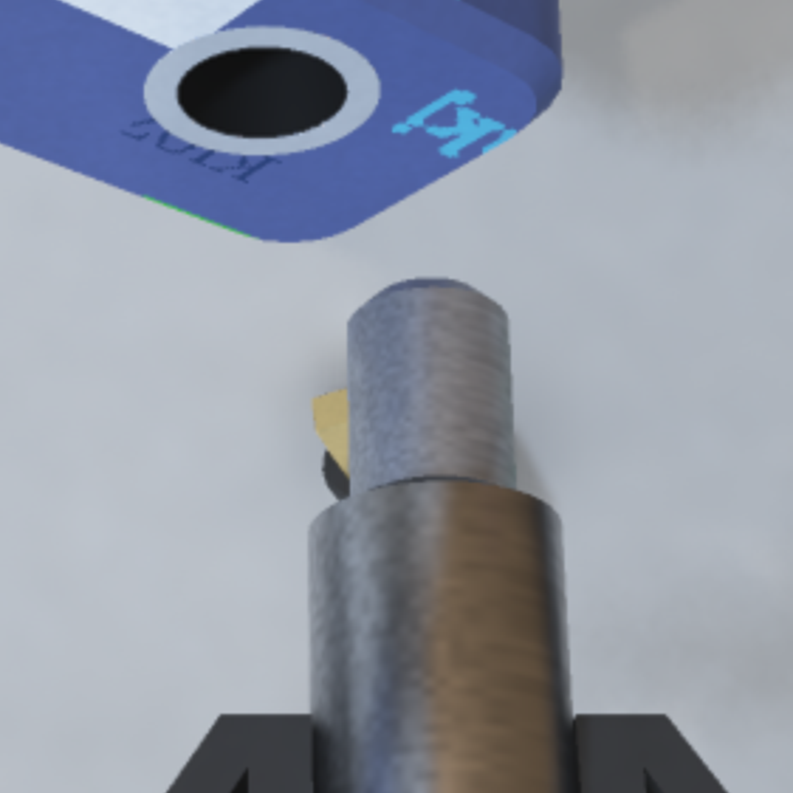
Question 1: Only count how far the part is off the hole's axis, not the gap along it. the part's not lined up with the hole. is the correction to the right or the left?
to the left
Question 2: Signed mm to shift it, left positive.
8.9 mm
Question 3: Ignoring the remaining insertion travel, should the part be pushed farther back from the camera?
No.
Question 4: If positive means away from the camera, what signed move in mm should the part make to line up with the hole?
-7.8 mm
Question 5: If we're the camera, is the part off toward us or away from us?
away from us
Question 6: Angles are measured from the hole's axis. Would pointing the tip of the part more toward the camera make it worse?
No
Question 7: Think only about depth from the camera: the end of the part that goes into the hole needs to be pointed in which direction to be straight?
Toward the camera
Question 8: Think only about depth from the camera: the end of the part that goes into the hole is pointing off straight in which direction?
Away from the camera
